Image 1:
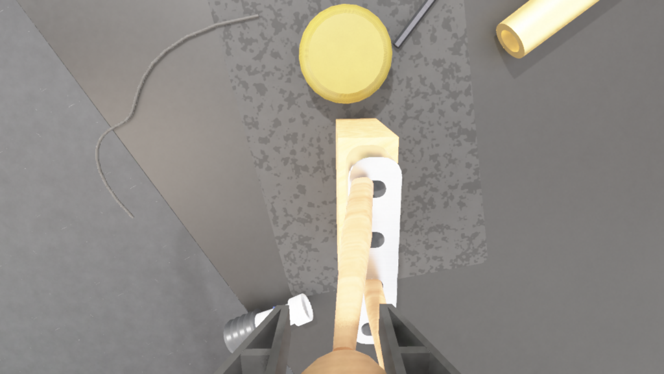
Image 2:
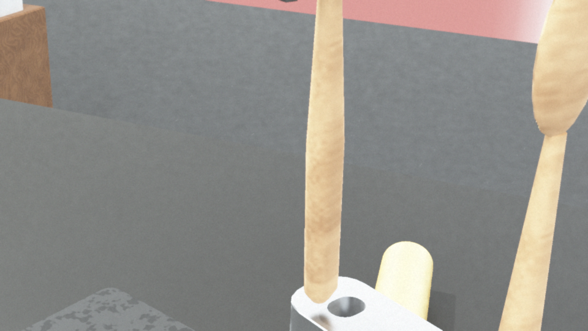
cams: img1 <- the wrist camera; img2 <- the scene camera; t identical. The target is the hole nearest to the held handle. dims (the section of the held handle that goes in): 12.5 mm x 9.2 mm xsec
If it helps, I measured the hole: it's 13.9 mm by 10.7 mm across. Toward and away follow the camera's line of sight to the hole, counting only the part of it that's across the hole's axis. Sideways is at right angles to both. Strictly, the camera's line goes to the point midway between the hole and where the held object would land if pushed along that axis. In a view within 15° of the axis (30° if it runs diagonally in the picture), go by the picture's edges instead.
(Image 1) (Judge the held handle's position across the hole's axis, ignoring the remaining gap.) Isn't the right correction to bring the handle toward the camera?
No
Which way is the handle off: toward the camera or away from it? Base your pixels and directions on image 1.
Toward the camera, 7.3 mm.
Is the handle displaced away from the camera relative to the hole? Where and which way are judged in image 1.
No
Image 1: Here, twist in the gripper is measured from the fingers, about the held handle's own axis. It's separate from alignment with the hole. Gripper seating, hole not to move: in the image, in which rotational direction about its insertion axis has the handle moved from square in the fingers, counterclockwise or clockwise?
Counterclockwise
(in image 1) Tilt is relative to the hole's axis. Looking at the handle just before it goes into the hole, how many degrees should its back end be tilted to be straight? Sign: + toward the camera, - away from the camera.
+2°
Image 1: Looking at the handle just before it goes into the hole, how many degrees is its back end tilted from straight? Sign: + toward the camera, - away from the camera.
-2°
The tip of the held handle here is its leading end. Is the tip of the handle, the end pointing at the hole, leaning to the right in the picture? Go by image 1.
Yes
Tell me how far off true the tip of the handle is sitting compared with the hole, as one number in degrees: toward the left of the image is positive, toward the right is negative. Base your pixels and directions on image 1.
-8°
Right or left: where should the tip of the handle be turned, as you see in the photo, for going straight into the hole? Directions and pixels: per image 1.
left
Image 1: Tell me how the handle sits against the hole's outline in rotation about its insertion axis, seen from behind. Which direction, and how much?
Counterclockwise, 11 degrees
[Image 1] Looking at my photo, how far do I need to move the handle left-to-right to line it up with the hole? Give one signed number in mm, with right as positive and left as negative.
+5.3 mm
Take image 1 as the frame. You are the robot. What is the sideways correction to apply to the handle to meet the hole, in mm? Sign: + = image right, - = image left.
+5.3 mm
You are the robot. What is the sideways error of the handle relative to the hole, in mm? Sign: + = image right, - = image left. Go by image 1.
-5.3 mm
